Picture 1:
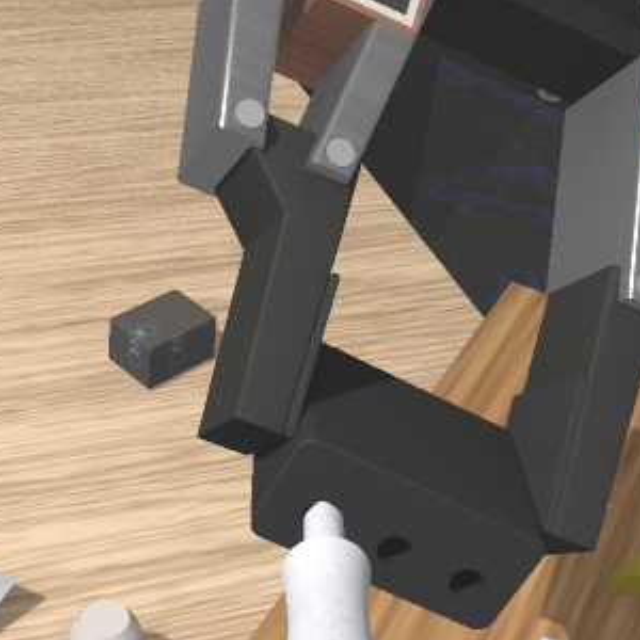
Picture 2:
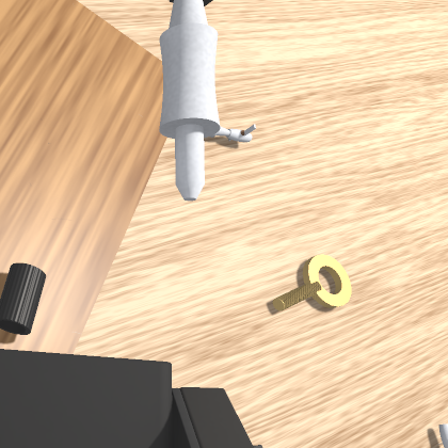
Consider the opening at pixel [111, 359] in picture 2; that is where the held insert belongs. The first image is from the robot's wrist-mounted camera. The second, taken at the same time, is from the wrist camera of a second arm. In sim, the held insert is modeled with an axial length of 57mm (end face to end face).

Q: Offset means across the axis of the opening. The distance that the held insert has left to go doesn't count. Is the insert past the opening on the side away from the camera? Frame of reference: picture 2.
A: No
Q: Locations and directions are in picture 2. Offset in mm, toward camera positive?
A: 15.3 mm
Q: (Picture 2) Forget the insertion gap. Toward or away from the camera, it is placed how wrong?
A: Too much toward the camera
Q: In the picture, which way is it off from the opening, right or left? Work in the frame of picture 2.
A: right
